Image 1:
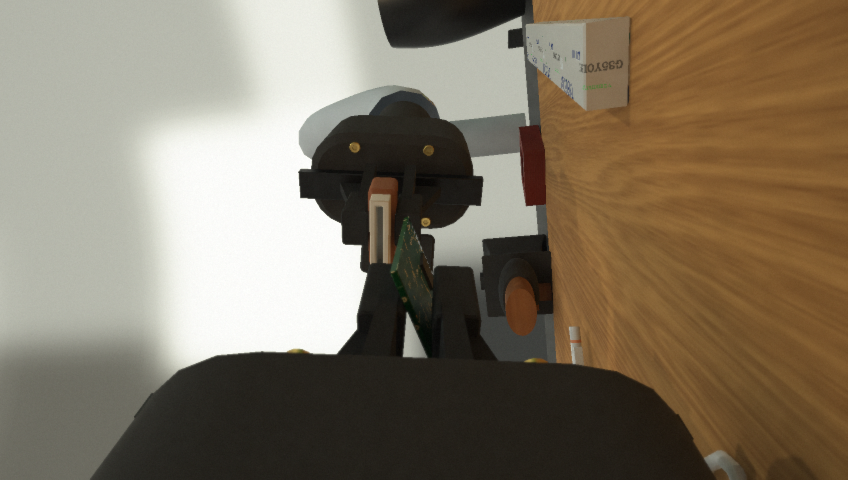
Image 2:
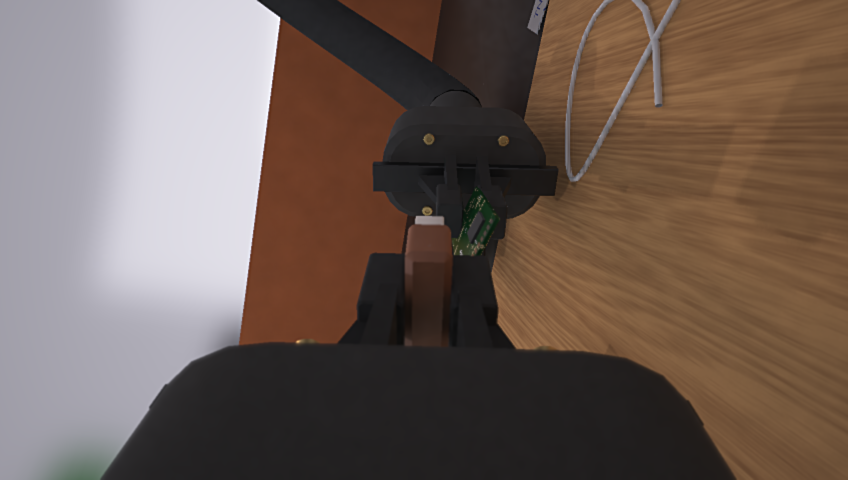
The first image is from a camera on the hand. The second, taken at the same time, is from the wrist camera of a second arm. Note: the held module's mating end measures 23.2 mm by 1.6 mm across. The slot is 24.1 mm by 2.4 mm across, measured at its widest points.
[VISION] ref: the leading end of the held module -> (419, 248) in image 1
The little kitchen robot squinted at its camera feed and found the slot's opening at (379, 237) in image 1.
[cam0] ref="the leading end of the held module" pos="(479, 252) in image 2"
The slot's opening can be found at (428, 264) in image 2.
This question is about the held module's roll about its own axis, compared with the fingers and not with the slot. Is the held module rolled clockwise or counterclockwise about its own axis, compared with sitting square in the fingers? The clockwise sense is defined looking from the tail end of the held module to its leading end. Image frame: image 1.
Counterclockwise
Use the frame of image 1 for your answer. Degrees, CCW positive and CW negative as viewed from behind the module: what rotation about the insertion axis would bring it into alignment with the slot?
-24°
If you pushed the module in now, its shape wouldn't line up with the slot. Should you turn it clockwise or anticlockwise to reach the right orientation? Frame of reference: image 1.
Turn it clockwise.
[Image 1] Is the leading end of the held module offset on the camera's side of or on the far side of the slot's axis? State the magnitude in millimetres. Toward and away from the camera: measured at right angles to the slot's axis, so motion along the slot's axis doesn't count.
Camera's side, 4.1 mm
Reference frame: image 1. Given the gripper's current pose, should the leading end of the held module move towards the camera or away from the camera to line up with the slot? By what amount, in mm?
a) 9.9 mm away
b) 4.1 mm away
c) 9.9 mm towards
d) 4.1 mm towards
b
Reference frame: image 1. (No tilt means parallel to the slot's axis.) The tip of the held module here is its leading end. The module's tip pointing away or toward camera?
away
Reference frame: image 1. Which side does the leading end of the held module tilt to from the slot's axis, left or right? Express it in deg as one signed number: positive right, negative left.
1
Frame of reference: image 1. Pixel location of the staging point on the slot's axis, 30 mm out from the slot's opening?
(369, 278)
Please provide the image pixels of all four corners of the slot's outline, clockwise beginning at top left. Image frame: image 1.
(376, 207), (382, 207), (382, 266), (376, 266)
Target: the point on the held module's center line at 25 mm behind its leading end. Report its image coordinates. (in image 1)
(417, 269)
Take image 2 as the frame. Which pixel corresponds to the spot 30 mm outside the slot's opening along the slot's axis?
(429, 219)
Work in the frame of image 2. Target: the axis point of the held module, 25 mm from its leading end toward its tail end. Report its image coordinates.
(472, 232)
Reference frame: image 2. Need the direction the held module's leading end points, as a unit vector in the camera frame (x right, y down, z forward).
[-0.01, 0.26, -0.97]
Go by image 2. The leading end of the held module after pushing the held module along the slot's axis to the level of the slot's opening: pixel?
(483, 273)
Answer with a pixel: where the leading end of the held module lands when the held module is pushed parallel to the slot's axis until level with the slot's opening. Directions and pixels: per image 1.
(420, 233)
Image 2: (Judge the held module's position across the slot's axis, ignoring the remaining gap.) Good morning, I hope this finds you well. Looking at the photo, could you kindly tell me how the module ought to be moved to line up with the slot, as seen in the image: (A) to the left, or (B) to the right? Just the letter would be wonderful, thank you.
A
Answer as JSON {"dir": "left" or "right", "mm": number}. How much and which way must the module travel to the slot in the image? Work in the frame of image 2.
{"dir": "left", "mm": 14.5}
